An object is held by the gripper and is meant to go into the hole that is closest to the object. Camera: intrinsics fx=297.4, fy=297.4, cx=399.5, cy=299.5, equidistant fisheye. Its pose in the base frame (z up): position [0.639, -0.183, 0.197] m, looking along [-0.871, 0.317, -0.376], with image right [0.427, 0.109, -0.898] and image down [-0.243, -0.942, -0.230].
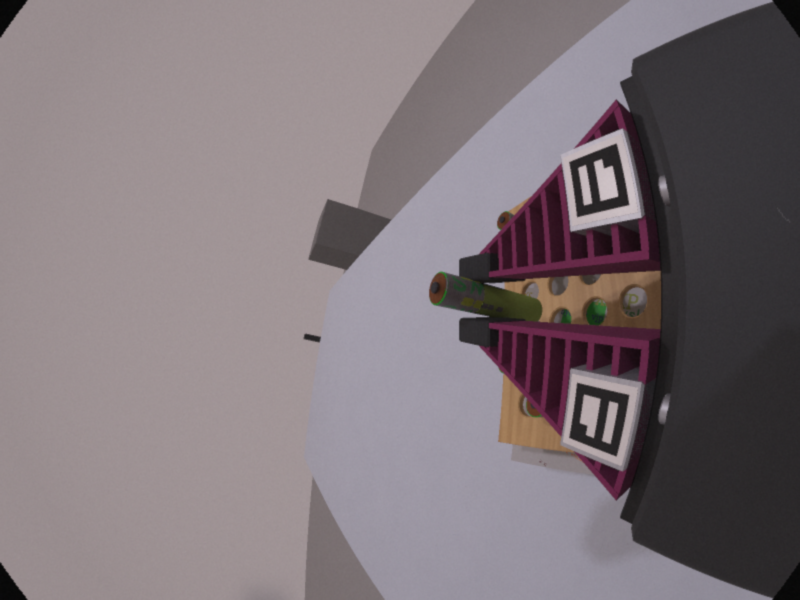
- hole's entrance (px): (560, 320)
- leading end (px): (532, 311)
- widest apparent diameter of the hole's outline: 27 px
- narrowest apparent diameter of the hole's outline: 20 px
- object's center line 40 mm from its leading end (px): (447, 290)
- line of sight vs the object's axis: 41°
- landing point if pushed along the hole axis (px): (563, 321)
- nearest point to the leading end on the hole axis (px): (529, 310)
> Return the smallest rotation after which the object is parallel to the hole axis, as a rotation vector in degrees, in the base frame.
[-3, 0, 0]
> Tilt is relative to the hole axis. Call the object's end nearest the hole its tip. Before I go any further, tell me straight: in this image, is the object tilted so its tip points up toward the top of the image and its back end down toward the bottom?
Yes
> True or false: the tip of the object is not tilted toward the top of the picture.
False
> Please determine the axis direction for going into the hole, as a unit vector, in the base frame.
[0.00, 0.00, -1.00]
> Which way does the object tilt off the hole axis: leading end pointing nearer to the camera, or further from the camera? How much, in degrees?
further, 1°
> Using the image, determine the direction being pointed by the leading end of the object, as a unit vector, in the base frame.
[0.00, 0.05, -1.00]
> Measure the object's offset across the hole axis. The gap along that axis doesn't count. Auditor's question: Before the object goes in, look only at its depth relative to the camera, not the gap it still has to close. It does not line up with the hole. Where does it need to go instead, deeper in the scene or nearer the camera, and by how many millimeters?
Deeper in the scene, 1.8 mm
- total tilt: 3°
